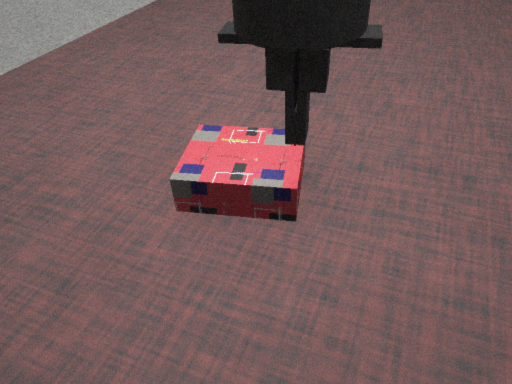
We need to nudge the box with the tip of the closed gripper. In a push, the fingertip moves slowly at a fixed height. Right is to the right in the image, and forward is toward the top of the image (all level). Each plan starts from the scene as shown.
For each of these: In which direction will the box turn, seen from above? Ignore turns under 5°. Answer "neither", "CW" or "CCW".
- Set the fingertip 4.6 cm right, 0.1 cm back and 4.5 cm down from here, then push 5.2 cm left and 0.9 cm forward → neither
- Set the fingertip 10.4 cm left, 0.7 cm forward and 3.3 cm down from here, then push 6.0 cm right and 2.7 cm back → CCW
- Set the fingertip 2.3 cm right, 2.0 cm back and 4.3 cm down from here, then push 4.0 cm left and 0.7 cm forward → CW
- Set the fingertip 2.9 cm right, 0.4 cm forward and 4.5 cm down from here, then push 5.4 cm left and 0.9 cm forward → neither
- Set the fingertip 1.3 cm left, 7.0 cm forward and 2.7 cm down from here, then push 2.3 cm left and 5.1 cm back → neither
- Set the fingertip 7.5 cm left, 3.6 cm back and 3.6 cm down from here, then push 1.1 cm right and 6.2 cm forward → CW
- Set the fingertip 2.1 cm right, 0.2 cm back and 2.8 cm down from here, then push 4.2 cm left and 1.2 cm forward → neither
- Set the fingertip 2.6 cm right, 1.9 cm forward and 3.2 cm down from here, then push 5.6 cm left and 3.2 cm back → CW
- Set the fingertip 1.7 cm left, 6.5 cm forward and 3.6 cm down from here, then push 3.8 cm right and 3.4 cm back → CW
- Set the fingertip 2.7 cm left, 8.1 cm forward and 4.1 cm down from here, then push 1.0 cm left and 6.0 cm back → neither
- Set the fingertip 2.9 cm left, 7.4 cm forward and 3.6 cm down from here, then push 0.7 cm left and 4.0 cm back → neither
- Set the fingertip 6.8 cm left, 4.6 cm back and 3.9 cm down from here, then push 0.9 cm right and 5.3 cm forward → CW
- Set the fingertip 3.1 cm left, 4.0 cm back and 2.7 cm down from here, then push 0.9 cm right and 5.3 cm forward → CCW
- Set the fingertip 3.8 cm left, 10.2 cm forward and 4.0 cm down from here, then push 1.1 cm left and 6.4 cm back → CCW
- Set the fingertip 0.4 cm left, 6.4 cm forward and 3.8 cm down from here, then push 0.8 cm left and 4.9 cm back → CW
